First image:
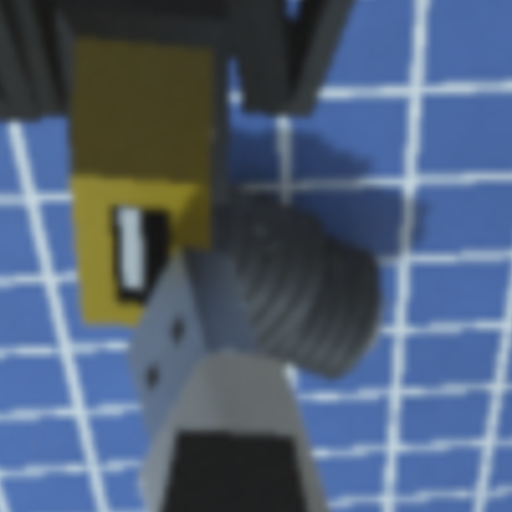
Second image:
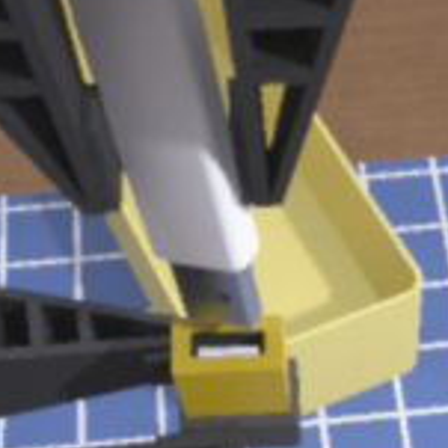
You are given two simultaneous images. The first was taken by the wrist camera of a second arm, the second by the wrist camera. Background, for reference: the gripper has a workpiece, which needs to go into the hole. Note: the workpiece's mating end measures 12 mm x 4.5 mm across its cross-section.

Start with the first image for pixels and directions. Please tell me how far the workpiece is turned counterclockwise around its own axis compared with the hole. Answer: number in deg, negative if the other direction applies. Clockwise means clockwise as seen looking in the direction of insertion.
-23
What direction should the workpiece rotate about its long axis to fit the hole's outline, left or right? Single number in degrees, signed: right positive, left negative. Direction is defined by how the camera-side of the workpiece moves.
-23
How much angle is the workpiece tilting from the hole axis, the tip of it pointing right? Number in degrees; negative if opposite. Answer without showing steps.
-13
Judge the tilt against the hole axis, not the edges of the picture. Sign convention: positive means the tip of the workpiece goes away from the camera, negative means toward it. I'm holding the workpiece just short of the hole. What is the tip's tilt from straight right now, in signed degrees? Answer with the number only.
7
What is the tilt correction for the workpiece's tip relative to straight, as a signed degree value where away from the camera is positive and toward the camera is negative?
-7°
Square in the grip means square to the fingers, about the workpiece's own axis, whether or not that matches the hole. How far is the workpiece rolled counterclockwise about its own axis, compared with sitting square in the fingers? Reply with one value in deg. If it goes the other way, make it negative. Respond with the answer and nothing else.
-24
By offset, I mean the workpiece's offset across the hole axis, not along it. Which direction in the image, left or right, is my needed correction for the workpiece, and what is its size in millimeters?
Left, 2.7 mm
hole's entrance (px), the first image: [142, 258]
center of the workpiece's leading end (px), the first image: [175, 302]
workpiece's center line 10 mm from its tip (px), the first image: [203, 400]
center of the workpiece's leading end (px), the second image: [224, 315]
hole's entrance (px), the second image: [227, 343]
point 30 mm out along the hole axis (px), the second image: [198, 211]
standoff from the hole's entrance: 3.9 mm
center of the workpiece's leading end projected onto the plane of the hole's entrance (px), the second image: [228, 329]
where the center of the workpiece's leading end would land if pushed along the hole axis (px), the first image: [176, 261]
